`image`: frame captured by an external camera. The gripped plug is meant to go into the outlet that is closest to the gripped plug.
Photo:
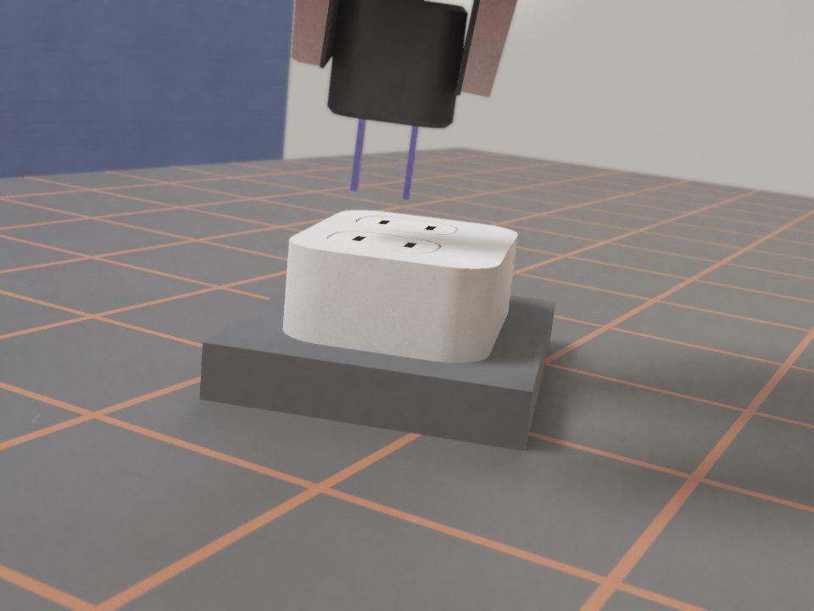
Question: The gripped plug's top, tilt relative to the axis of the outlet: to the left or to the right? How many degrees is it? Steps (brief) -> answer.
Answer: Bottom at [380, 194]
30 mm back along its center line: [395, 68]
If it were straight, that would be at [391, 67]
The difference has a component of 4.0 px to the right
At about 4.25 px/mm, that's 4.0 / 4.25 = 0.9 mm
Its top leans asin(0.9 / 30) = 2° that way, so its bottom points to the left
Final answer: 2 degrees right
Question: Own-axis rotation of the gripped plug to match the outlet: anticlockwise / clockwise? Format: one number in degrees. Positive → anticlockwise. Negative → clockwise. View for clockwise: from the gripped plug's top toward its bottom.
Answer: -9
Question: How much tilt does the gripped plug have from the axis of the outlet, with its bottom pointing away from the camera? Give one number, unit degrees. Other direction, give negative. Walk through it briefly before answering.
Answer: If it were straight, the gripped plug would be seen about 82° from end-on
It's seen about 81° from end-on
Its top leans 82 - 81 = 1° nearer to the camera, so its bottom points further from the camera
Final answer: 1
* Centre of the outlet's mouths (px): [384, 241]
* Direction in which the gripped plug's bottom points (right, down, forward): [-0.13, 0.96, 0.26]
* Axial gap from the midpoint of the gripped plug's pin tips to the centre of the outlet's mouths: 11.0 mm
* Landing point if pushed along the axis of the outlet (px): [376, 238]
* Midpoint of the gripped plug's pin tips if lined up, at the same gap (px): [388, 196]
